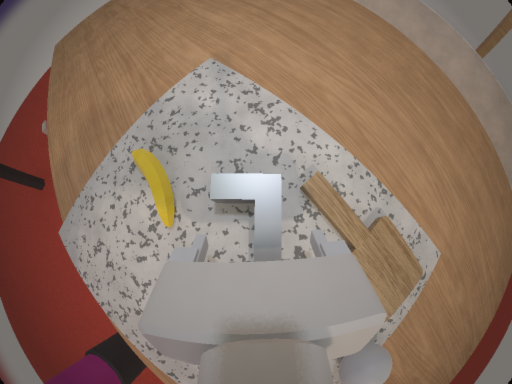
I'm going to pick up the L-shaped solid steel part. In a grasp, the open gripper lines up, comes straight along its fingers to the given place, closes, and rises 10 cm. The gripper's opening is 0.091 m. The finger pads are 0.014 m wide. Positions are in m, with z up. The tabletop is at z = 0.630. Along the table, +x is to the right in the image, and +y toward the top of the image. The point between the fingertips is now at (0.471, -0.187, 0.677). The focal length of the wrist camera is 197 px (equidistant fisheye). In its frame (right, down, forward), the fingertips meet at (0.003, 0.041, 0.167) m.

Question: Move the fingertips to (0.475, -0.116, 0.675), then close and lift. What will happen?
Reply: The fingers miss it, and close on air.

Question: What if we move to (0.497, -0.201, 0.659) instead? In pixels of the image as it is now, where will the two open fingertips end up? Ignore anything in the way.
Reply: (238, 255) and (330, 249)

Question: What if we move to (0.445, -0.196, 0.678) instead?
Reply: (179, 250) and (281, 248)

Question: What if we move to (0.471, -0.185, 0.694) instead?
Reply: (202, 239) and (315, 234)

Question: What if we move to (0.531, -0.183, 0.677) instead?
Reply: (276, 237) and (368, 228)
